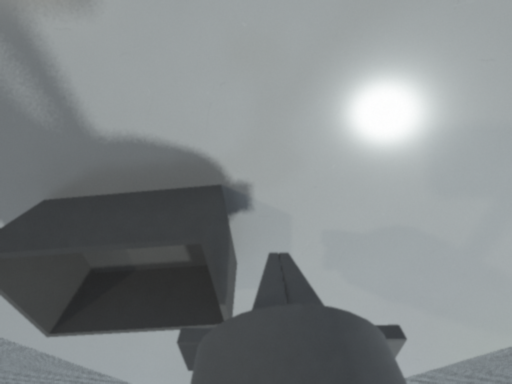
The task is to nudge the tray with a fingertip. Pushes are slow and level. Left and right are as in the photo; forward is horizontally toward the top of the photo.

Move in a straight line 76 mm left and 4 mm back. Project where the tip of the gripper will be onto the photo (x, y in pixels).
(152, 264)

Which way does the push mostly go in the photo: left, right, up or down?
left

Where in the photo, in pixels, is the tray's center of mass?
(138, 254)

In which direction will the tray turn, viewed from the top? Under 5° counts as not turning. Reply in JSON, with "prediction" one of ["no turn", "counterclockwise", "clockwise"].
{"prediction": "counterclockwise"}

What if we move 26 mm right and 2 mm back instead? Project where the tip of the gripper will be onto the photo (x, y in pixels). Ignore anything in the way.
(320, 261)

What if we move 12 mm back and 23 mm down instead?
(274, 247)

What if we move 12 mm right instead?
(298, 259)
